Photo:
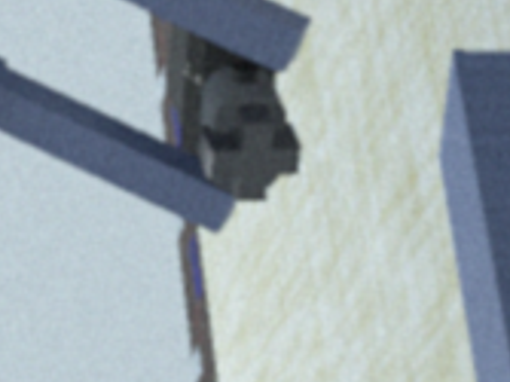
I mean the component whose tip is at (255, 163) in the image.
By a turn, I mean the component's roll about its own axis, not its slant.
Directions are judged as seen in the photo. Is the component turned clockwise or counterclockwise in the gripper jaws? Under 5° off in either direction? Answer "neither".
Counterclockwise

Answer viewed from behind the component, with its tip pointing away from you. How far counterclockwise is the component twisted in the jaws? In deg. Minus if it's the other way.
-16
